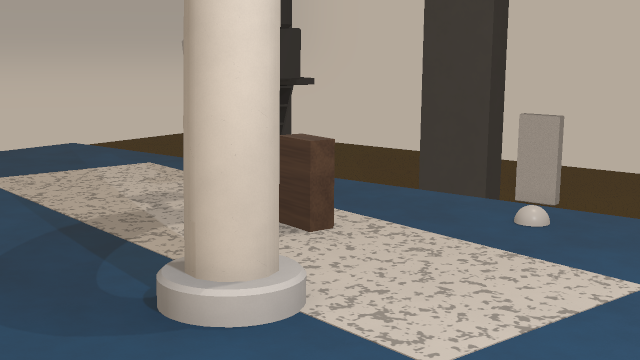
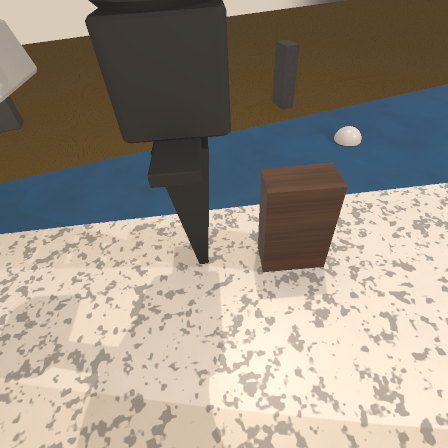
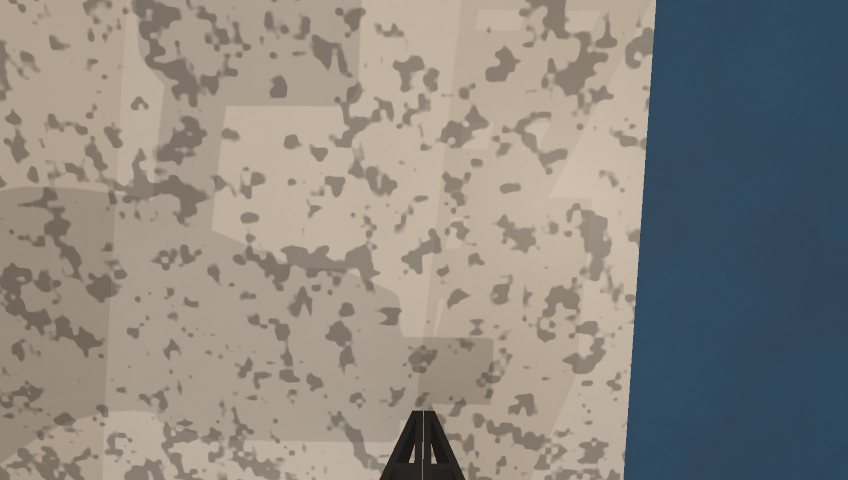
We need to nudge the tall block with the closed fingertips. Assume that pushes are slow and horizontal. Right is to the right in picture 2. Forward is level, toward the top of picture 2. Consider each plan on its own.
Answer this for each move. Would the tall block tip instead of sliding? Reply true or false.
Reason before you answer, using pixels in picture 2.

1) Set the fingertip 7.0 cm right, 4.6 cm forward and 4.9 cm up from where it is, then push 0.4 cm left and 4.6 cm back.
Center of mass: (295, 222)
Path: (293, 167) to (299, 208)
The push is 5.4 cm up, and the edge of the base is 1.3 cm past the center of mass.
Tipping takes table friction over about 0.2, and most tables have more.
Answer: true

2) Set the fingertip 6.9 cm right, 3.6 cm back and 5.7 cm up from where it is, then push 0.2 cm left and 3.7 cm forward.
Center of mass: (295, 222)
Path: (318, 242) to (301, 198)
The push is 6.2 cm up, and the edge of the base is 1.3 cm past the center of mass.
Tipping takes table friction over about 0.2, and most tables have more.
Answer: true
